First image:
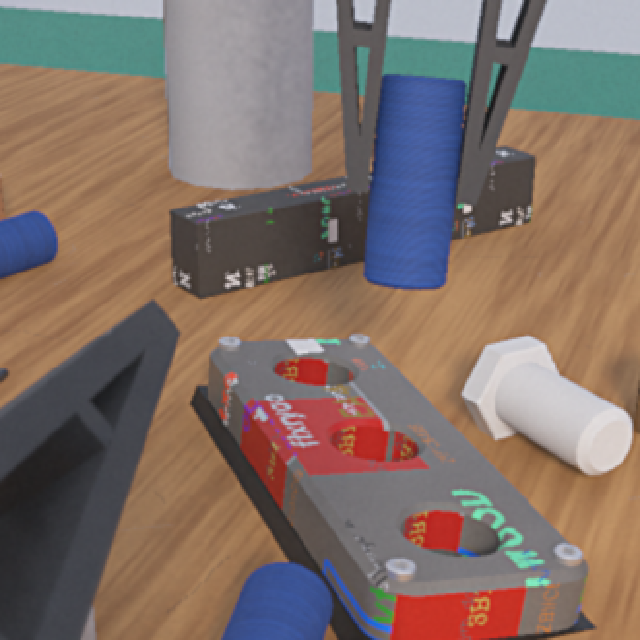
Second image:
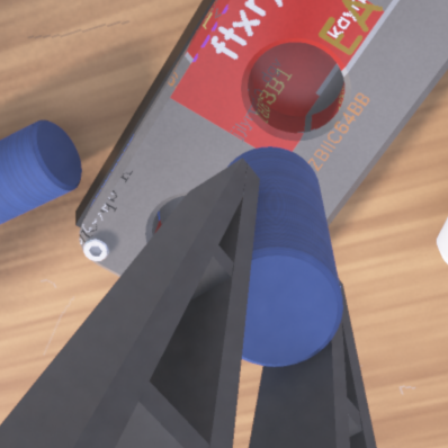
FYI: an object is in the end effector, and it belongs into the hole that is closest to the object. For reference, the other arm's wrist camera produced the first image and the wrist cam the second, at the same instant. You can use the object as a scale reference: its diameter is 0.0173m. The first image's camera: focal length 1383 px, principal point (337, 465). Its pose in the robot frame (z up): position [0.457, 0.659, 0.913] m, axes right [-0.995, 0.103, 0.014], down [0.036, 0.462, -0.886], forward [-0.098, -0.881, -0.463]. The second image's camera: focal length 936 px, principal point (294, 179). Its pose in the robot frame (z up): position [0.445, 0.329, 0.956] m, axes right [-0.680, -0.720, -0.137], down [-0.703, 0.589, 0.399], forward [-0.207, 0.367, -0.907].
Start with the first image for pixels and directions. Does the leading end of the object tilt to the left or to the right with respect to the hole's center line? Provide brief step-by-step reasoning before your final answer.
Leading end at (404, 283)
30 mm back along its center line: (418, 134)
If it were straight, that would be at (424, 137)
The difference has a component of 6.6 px to the left
At about 5.05 px/mm, that's 6.6 / 5.05 = 1.3 mm
Its rear end leans asin(1.3 / 30) = 2° that way, so its leading end points to the right
=> right

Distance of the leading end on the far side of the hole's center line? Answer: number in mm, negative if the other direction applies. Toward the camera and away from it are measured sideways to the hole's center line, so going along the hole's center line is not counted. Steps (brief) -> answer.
The first image: leading end at (404, 283), hole at (375, 439)
The second image: leading end at (268, 193), hole at (295, 90)
Let g be the gap along the axis, d the offset away from the first image's camera, and s the offset to the right in the first image
s ≈ 1.5 mm
In the first image it looks 32.7 mm out along the axis: 0.91 g + 0.41 d = 32.7
In the second image it looks -2.4 mm across the axis (right is positive): 0.77 d + 0.64 s = -2.4
Solving: g = 37.9 mm, d = -4.4 mm
=> -4.4

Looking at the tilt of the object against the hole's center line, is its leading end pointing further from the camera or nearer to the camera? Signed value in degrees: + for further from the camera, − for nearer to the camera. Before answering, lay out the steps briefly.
If it were straight, the object would be seen about 72° from end-on
It's seen about 81° from end-on
Its rear end leans 81 - 72 = 9° further from the camera, so its leading end points nearer to the camera
=> -9

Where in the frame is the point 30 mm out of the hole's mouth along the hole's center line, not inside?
(393, 310)

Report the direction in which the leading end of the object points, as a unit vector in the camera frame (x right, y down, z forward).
[-0.08, 0.95, 0.29]

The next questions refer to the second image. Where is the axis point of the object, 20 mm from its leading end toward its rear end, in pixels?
(271, 242)

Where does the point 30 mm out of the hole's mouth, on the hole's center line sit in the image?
(287, 154)

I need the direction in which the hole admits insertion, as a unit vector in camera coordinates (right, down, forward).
[0.05, -0.45, 0.89]

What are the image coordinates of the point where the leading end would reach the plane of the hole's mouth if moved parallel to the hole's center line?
(282, 107)

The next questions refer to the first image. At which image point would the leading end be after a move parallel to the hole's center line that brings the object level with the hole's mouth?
(381, 448)

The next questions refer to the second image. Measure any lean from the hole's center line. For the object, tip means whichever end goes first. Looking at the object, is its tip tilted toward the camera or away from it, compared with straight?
away

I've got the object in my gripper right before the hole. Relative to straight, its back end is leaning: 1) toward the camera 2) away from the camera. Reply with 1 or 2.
1

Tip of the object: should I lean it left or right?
Right.

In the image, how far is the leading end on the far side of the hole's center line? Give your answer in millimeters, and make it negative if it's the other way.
4.0

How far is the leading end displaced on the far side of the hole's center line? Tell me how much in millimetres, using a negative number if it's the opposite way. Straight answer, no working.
4.0
